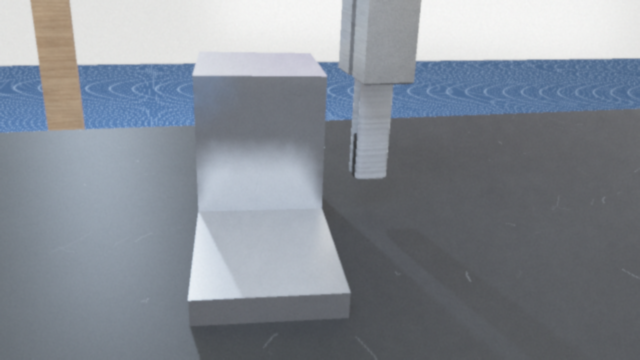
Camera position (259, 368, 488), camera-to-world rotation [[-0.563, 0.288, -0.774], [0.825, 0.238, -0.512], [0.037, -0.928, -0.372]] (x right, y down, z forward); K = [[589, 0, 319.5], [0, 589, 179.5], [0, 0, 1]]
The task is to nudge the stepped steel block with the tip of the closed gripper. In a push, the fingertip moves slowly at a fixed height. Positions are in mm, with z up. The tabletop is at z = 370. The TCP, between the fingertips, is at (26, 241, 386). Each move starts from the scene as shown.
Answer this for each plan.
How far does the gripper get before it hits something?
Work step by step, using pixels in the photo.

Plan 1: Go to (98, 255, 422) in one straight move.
Path of the gripper's tip: (367, 174) to (305, 145)
Height above the table: 16 mm to 52 mm
After 30 mm, a finger hits the stepped steel block at (321, 69).
Answer: About 30 mm

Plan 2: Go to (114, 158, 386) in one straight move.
Path of the gripper's tip: (367, 174) to (103, 187)
Height above the table: 16 mm to 16 mm
After 12 mm, a finger hits the stepped steel block at (314, 58).
Answer: About 12 mm
